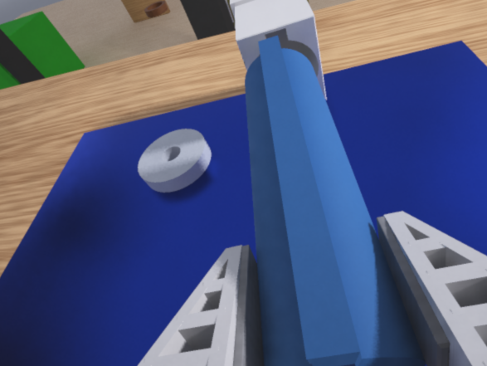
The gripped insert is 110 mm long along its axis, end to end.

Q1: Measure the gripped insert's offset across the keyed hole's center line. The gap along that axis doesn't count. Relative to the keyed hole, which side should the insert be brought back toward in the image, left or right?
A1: Right
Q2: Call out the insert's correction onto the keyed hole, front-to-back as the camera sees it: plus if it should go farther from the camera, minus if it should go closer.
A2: +6 mm
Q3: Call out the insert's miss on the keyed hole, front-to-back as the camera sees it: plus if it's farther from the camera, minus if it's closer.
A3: -6 mm
